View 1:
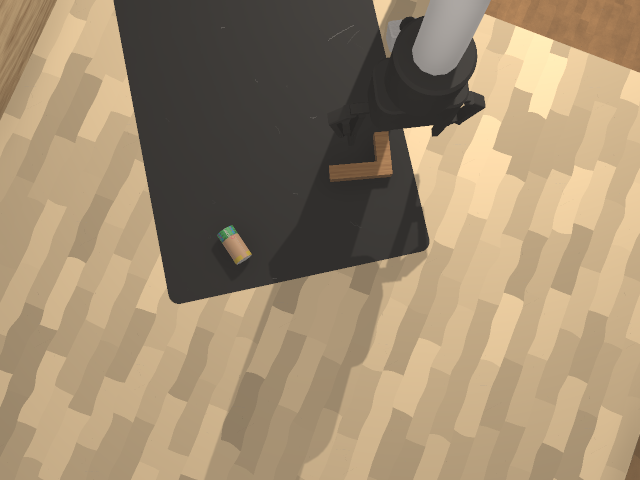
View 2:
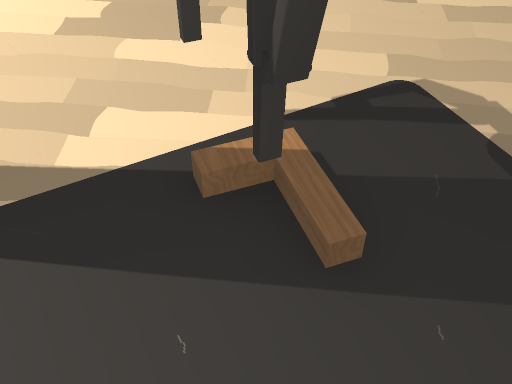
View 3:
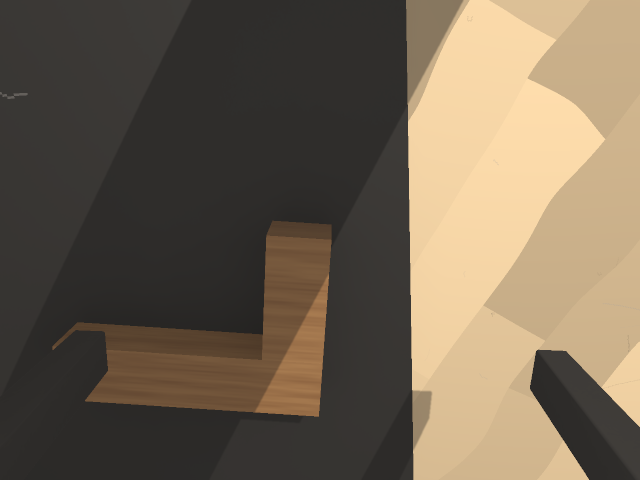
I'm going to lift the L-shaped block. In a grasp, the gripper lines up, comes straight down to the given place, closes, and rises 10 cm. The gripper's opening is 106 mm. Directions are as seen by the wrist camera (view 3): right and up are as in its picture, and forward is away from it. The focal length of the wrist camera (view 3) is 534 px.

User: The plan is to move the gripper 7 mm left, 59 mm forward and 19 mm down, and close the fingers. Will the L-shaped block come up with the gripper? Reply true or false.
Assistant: false

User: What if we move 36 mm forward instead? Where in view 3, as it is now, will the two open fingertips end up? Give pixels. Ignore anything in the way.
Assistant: (151, 328) and (487, 342)

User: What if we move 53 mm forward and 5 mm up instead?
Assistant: (167, 305) and (472, 318)
